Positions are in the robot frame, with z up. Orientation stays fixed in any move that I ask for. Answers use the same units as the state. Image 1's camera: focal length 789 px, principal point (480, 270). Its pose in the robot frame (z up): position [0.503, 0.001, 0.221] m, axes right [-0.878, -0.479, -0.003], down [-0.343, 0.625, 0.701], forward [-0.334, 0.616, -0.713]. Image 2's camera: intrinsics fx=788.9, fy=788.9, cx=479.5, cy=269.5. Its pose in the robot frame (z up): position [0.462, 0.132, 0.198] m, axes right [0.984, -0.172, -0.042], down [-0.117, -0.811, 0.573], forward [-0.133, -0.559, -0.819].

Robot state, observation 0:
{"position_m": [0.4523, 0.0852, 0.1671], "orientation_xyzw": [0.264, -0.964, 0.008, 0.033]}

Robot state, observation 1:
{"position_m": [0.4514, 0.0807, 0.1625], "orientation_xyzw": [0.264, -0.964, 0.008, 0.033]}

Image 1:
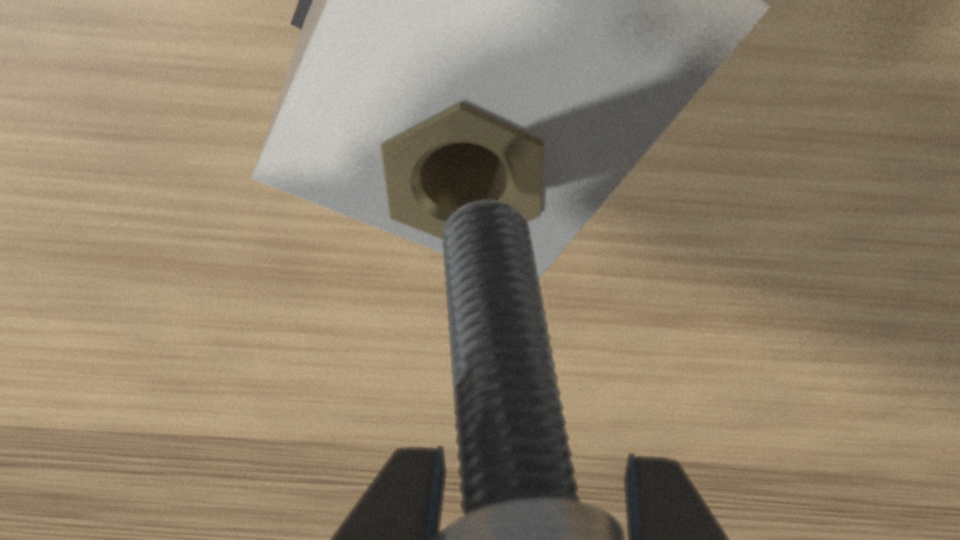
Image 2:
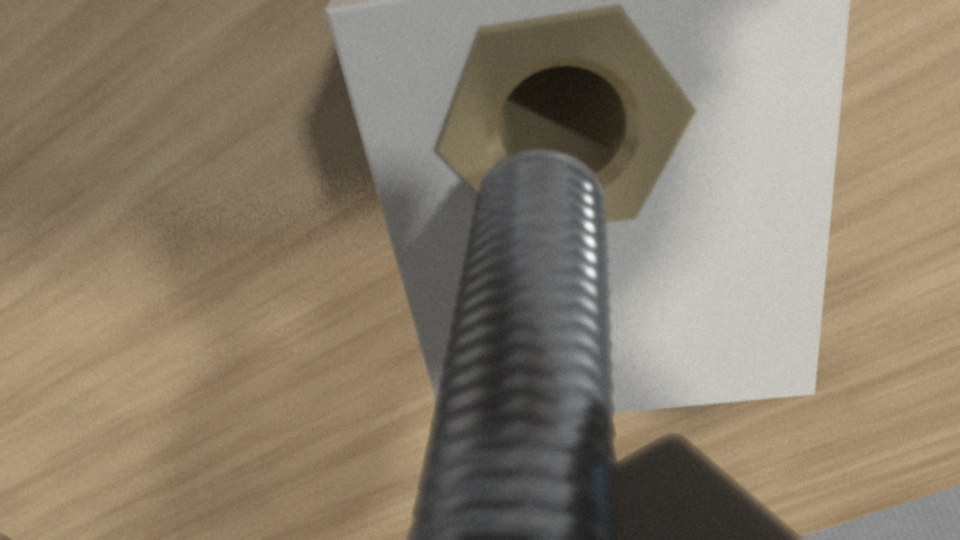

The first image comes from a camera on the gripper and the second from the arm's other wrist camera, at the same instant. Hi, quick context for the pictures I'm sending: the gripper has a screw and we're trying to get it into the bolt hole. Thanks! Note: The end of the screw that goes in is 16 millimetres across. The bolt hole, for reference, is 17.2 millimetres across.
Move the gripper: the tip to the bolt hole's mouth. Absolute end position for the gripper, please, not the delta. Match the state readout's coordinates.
[0.4550, 0.0830, 0.1484]

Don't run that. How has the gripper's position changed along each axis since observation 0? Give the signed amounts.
[-0.0009, -0.0045, -0.0046]
